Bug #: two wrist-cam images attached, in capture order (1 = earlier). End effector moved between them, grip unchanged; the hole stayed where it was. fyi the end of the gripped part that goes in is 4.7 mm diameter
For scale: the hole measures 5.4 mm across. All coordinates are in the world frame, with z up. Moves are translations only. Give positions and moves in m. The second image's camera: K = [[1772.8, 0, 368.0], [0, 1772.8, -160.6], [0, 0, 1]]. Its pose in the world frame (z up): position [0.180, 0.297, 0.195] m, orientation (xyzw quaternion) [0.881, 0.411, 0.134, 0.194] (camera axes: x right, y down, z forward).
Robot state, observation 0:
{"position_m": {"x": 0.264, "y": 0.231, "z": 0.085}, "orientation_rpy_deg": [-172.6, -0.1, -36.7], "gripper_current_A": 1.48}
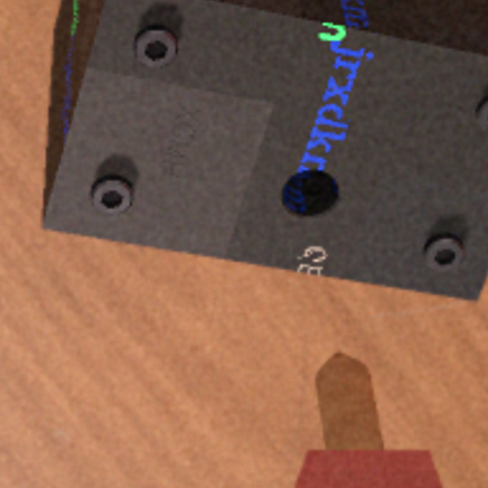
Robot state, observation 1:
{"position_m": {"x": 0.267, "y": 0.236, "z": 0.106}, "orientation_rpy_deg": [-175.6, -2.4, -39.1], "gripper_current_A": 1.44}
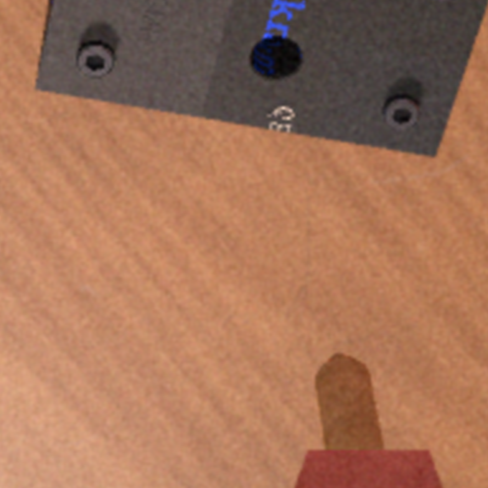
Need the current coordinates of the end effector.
{"x": 0.267, "y": 0.236, "z": 0.106}
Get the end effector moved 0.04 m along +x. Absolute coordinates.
{"x": 0.307, "y": 0.236, "z": 0.106}
